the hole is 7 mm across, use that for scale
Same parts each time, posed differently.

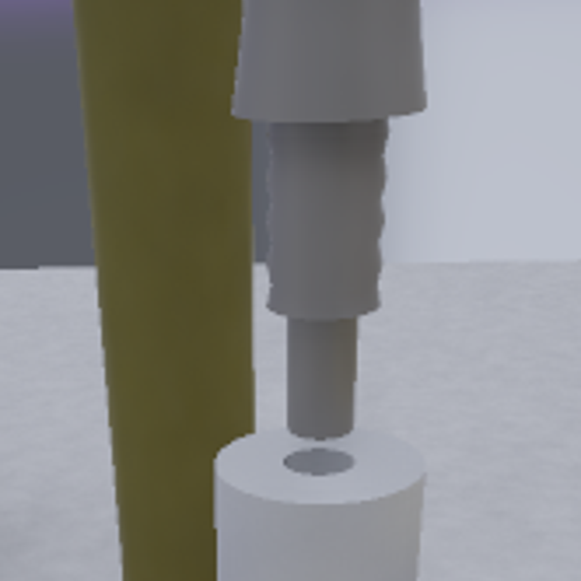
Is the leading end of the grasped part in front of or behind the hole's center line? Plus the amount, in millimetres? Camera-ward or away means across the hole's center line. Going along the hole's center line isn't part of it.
0 mm

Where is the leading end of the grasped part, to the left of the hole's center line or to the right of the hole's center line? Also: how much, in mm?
0 mm

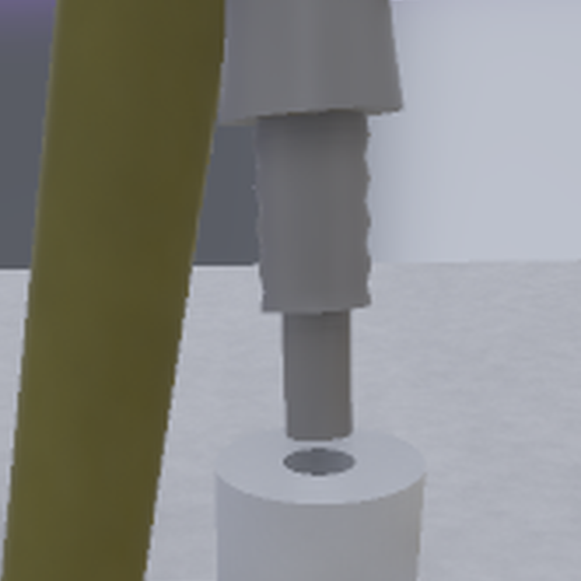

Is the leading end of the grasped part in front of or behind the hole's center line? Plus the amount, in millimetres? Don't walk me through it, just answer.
0 mm

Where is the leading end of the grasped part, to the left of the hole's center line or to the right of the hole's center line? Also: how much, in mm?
0 mm

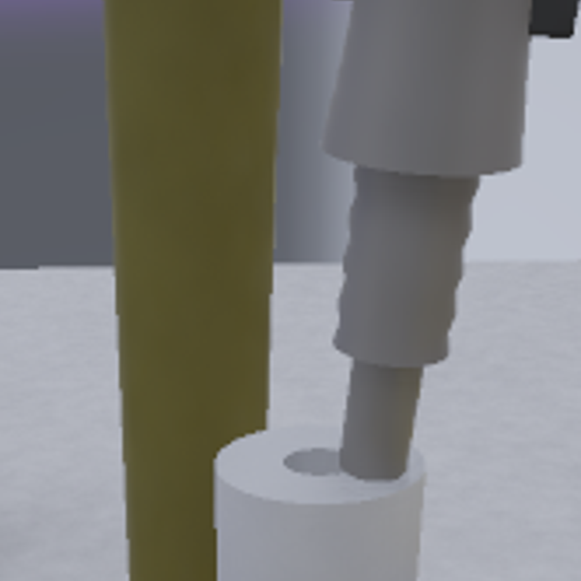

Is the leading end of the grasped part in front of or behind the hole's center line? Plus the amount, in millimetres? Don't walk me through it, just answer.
3 mm in front

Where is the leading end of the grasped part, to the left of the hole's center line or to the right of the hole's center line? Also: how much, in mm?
5 mm right

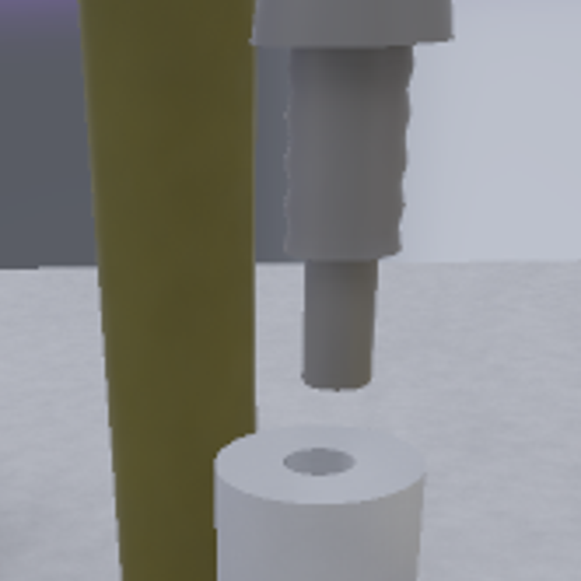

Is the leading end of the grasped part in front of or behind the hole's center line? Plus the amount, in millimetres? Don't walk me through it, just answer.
1 mm in front

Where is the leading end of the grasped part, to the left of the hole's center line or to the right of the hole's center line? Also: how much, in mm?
1 mm right

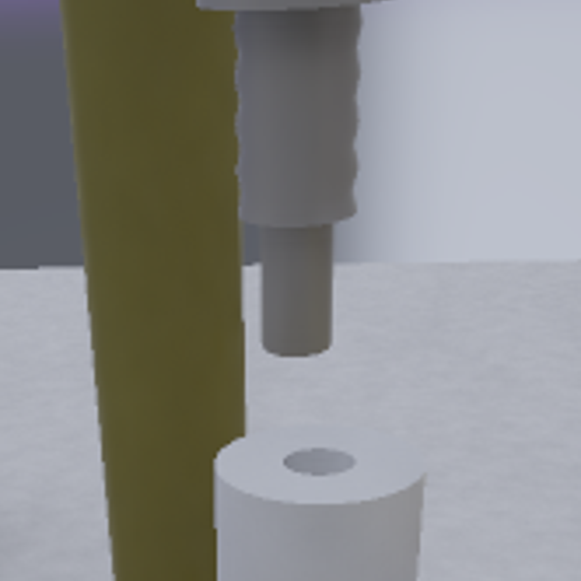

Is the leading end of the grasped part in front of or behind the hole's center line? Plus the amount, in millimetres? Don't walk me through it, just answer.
1 mm in front

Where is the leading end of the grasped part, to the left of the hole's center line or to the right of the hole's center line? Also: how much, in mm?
2 mm left
